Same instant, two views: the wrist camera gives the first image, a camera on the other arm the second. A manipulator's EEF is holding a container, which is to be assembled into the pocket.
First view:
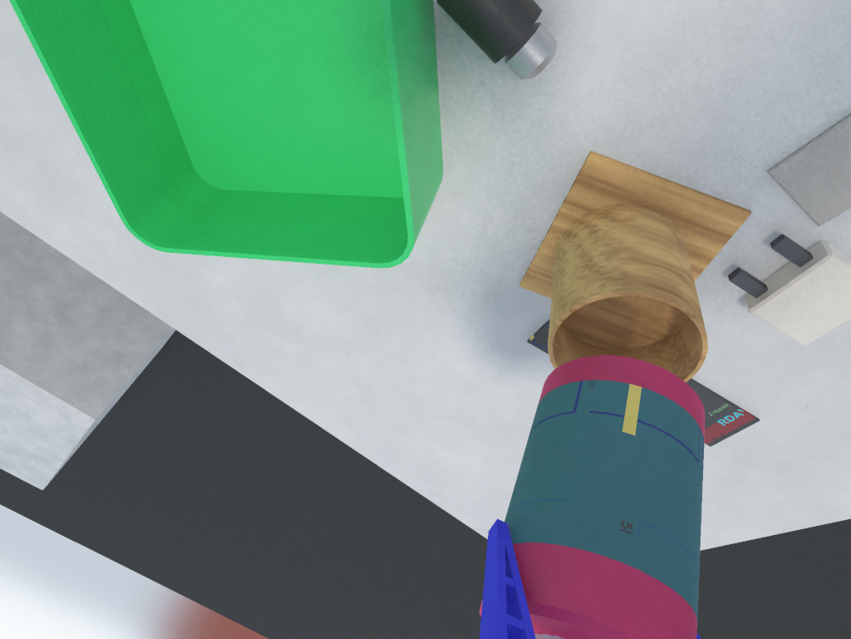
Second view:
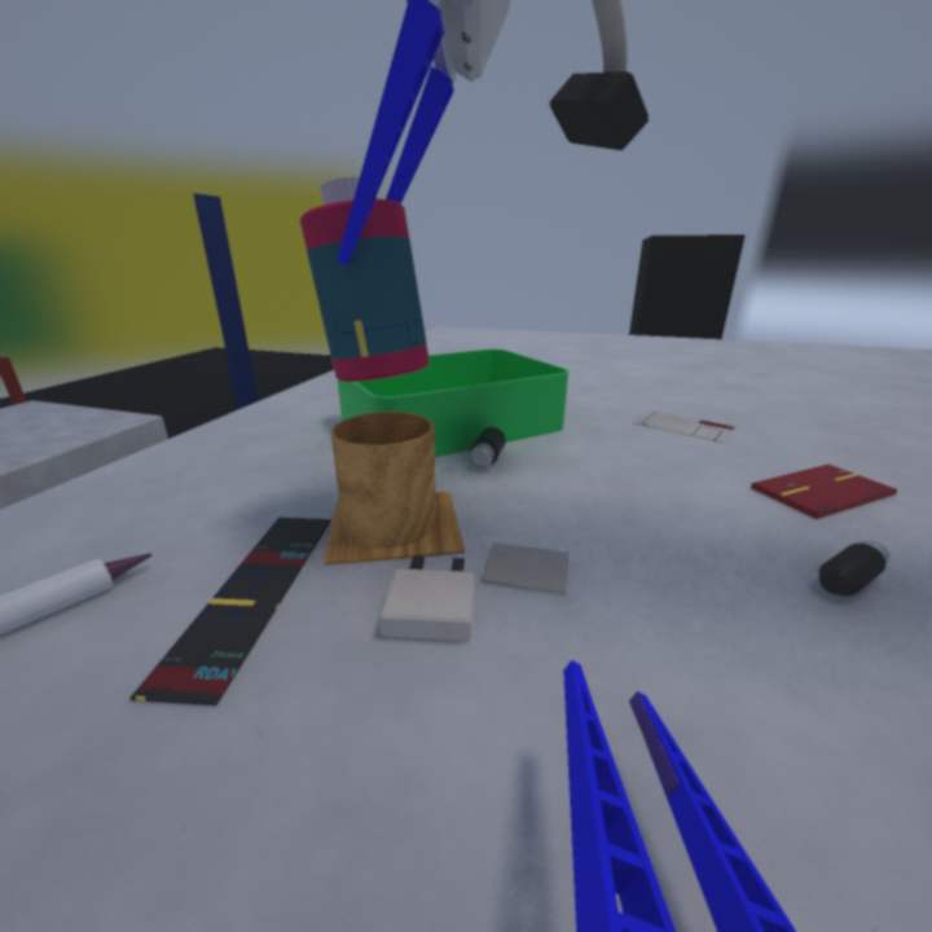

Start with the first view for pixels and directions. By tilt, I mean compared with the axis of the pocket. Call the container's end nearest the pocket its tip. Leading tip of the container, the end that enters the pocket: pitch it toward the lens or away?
Away
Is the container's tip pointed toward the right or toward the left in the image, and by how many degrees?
Toward the right, 9°
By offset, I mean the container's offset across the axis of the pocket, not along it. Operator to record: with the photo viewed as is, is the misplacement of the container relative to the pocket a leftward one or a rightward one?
Leftward
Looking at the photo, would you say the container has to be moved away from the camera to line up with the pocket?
Yes
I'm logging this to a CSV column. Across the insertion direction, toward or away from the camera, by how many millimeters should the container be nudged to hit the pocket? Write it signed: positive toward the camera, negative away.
-5
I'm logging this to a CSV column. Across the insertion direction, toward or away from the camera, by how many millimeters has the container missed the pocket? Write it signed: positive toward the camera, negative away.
5
